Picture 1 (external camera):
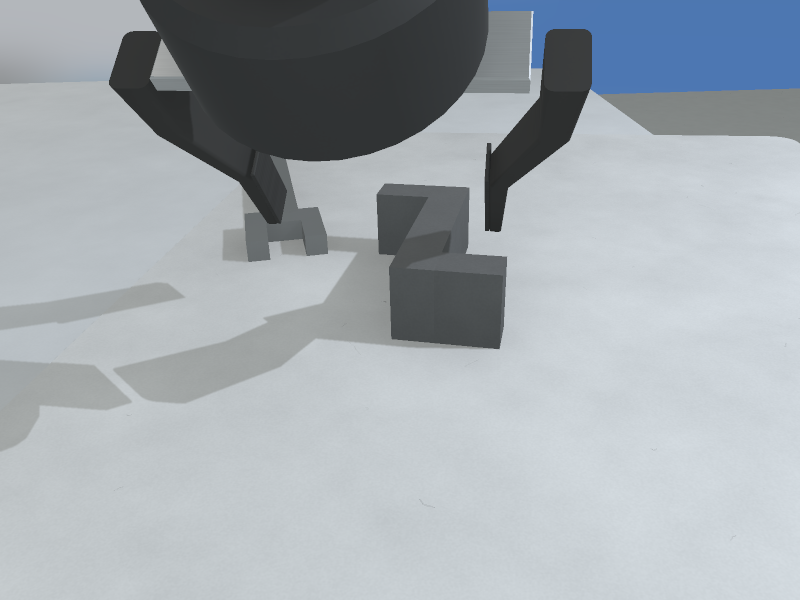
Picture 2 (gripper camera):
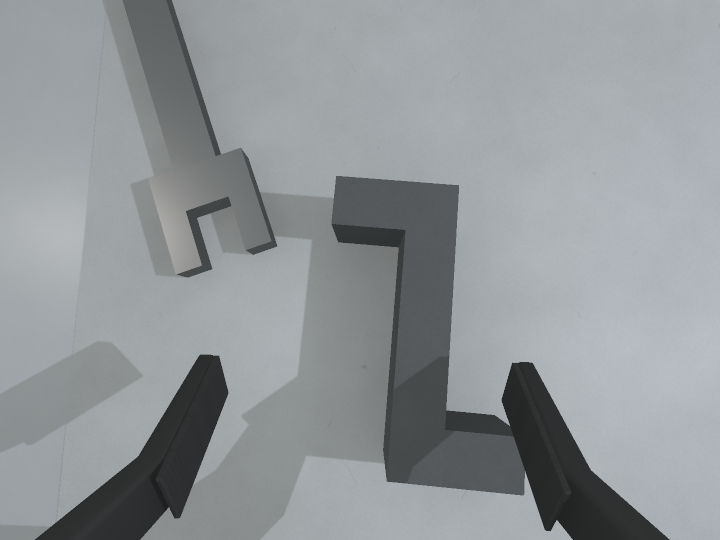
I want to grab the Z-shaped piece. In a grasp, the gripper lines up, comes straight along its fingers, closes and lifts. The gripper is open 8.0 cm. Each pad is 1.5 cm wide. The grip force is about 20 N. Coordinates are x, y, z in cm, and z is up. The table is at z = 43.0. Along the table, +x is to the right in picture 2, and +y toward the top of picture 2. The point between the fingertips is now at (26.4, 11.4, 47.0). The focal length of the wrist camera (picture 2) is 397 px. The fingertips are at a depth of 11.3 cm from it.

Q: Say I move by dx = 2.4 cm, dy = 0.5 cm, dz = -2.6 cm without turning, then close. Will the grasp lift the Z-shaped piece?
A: Yes

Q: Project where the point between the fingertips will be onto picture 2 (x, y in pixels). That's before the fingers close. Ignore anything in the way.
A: (434, 351)

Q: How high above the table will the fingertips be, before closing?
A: 1.4 cm
